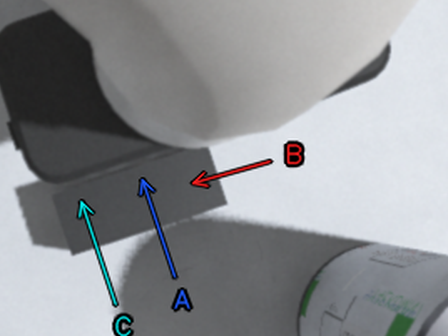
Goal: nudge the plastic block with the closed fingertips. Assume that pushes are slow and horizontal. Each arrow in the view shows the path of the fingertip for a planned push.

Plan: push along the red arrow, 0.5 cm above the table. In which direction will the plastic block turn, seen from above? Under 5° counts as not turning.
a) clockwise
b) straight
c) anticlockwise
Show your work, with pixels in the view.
The push goes from [270, 161] to [193, 183].
In the view, it goes mostly left.
The center of mass is at [137, 199].
The push's line passes through the center of mass.
Pushing left, through the center of mass, slides it with almost no turn.
Answer: b
